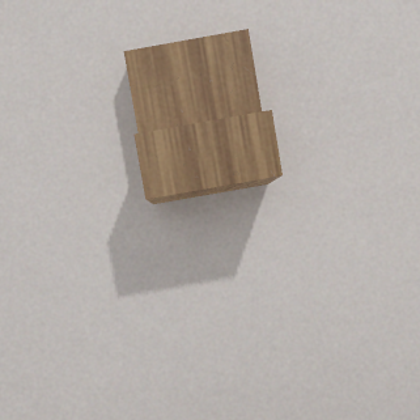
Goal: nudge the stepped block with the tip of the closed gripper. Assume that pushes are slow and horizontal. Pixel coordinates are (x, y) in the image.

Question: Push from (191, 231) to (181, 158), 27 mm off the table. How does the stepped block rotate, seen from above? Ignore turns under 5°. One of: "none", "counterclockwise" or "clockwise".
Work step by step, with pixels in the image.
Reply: In the image, it goes mostly up.
The center of mass is at (201, 133). Projected to the push's height, it's at (202, 127).
The push's line passes left of the center of mass.
Pushing up, left of the center of mass, turns it clockwise.
Answer: clockwise
